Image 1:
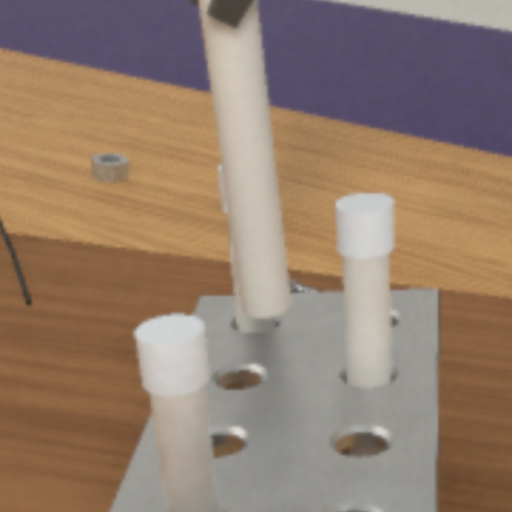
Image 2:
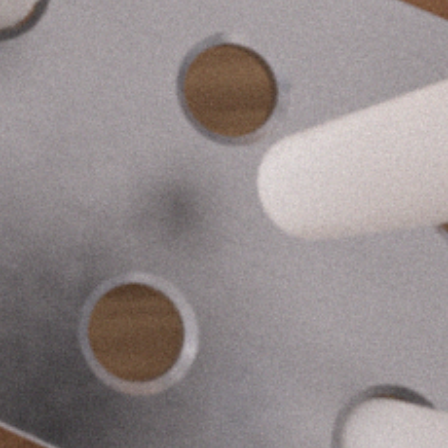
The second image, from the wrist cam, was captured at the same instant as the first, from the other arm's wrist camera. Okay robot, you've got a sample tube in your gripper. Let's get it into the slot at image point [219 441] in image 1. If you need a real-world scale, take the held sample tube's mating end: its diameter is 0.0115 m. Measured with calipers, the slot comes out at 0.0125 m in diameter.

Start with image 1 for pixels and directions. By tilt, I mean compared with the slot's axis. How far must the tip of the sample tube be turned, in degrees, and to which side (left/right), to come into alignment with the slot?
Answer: 2 degrees, left
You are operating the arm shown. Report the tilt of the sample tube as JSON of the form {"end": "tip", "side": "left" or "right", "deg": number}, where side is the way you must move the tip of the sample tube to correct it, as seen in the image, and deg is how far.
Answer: {"end": "tip", "side": "left", "deg": 2}
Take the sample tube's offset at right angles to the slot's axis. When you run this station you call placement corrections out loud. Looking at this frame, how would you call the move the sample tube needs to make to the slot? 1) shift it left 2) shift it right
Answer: 1
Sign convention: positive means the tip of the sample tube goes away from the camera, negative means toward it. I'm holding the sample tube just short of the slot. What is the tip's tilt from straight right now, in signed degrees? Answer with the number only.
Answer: -2
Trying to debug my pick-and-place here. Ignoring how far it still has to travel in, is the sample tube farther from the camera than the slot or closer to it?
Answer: Farther
